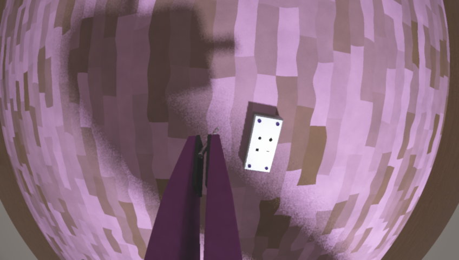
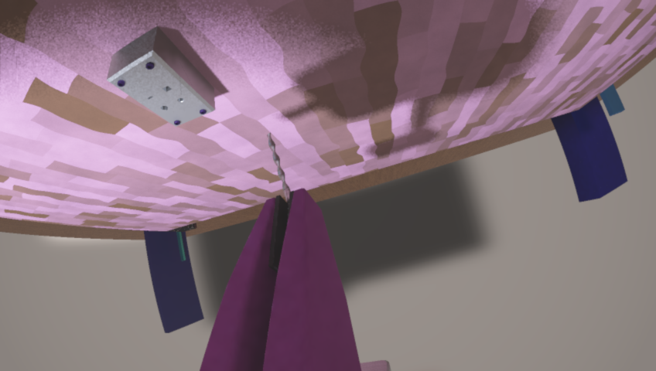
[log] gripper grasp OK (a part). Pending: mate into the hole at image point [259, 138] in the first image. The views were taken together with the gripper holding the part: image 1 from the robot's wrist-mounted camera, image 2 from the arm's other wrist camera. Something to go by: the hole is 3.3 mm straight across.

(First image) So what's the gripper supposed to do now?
Swing the part's rear end 7° right, pivoting on its leading end. Shift the part 34.2 mm right and 26.1 mm away from the camera. Then push it straight in.
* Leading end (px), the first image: [218, 127]
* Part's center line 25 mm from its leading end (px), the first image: [211, 138]
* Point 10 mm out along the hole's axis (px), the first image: [261, 141]
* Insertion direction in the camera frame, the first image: [0.02, -0.26, 0.96]
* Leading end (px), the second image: [268, 134]
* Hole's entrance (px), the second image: [180, 100]
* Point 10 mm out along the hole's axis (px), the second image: [180, 116]
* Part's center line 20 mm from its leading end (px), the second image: [280, 171]
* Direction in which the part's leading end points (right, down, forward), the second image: [-0.34, -0.90, 0.27]
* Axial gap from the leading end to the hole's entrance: 29.9 mm
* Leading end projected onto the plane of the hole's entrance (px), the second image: [260, 84]
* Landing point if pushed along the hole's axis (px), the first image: [220, 119]
